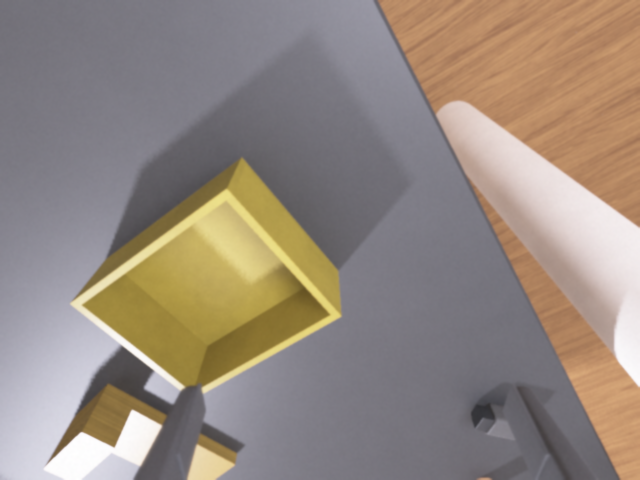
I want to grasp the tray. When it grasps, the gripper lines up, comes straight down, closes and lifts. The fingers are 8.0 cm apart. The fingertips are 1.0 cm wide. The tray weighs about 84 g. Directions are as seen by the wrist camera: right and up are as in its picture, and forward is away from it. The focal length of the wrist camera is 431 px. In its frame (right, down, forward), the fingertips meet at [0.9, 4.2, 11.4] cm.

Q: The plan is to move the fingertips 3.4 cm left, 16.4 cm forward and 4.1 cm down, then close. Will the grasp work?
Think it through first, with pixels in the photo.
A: Open fingertips: [218, 368] and [343, 368]
Their height above the table: 2.4 cm
Way in: a finger hits the tray at [211, 387].
Answer: No

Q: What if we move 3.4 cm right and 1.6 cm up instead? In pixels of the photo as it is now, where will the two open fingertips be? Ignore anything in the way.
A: [334, 335] and [636, 336]

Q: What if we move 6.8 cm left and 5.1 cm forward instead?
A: [62, 347] and [271, 348]

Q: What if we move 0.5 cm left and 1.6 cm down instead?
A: [184, 457] and [487, 457]

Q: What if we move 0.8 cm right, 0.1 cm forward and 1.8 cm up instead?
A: [236, 327] and [536, 328]

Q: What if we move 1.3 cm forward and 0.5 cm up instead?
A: [215, 363] and [487, 364]

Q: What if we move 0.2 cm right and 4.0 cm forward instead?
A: [241, 355] and [464, 356]

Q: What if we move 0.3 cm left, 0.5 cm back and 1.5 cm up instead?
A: [188, 342] and [503, 343]

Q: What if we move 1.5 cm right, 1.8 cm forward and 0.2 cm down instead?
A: [268, 382] and [530, 382]
